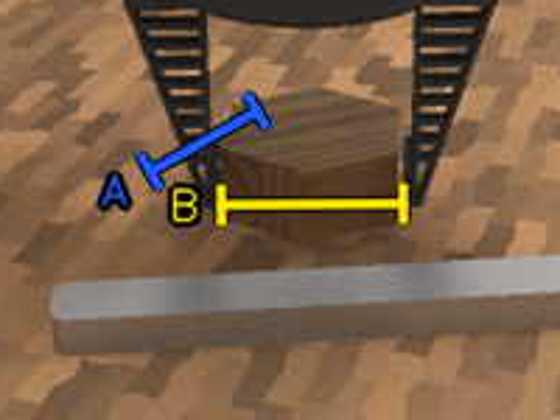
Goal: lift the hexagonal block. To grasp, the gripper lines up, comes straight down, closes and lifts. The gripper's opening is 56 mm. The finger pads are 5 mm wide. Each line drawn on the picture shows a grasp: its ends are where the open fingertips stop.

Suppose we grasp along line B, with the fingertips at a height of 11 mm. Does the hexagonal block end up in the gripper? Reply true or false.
false
